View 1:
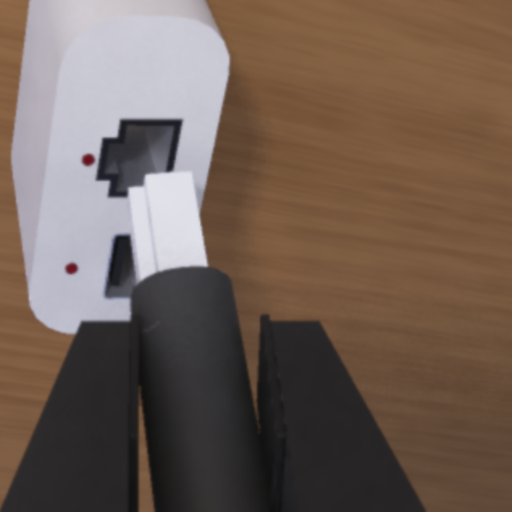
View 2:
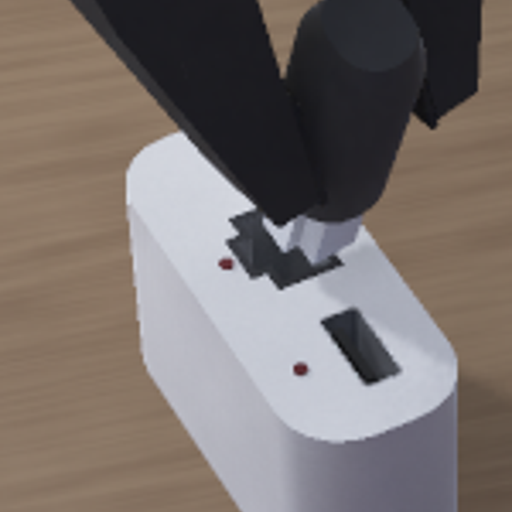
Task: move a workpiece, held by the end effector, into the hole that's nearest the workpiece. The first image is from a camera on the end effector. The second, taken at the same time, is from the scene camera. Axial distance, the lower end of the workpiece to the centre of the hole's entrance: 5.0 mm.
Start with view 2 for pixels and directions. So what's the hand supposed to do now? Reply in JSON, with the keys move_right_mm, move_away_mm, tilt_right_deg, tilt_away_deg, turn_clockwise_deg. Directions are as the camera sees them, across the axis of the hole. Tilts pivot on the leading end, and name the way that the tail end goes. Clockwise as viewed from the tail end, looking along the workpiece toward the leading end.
{"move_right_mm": -3.0, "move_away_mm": 0.9, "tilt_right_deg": -9, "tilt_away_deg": 19, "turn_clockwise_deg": 8}

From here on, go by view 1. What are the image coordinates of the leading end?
(165, 192)

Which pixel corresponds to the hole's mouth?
(144, 158)

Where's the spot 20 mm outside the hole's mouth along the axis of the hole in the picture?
(172, 254)

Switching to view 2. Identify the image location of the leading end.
(308, 219)

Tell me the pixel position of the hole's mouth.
(285, 242)

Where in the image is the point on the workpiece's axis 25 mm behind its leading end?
(336, 131)

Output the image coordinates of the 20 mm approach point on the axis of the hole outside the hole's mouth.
(279, 131)

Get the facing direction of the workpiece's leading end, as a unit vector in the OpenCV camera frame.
[-0.25, 0.33, 0.91]

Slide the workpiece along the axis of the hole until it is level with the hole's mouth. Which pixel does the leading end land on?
(309, 246)

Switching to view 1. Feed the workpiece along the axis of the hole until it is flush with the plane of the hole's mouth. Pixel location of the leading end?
(158, 169)

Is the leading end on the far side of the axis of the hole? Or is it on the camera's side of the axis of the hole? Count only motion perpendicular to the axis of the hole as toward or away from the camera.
Far side

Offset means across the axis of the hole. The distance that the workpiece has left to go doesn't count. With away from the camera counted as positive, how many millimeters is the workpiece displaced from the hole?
2.8 mm
